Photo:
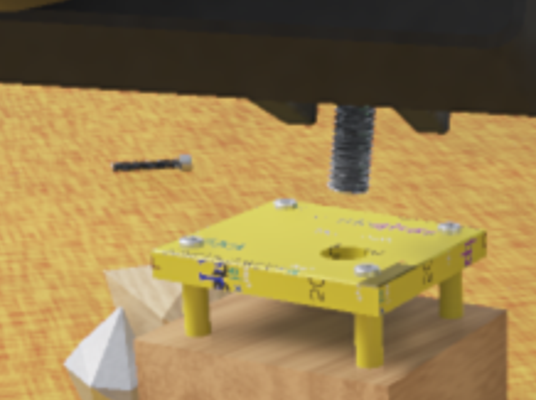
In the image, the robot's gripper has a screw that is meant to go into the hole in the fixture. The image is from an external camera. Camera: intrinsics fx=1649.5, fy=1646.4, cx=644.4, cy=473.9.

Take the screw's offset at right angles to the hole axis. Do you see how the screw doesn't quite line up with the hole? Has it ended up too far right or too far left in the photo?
It's ended up too far right.

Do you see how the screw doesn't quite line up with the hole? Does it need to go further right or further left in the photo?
It needs to go further left.

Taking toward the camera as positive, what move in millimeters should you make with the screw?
3 mm

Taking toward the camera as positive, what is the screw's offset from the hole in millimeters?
-3 mm

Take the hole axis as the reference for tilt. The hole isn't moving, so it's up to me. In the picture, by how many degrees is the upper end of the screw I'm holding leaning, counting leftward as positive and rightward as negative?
-6.8°

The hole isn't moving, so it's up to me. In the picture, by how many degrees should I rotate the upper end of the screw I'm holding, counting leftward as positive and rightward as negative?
6.8°

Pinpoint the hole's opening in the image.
(344,253)

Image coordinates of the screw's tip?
(348,189)

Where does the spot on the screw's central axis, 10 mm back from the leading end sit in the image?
(353,138)

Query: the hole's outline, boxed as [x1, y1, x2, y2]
[319, 246, 369, 260]

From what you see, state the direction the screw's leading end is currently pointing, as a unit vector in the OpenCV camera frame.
[-0.16, 0.90, 0.41]

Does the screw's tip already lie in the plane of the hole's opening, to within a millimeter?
no

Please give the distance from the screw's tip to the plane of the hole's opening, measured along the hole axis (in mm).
12 mm

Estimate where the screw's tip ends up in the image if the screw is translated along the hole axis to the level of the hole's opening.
(350,249)

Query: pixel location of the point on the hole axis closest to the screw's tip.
(342,193)

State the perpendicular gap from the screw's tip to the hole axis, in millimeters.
3 mm
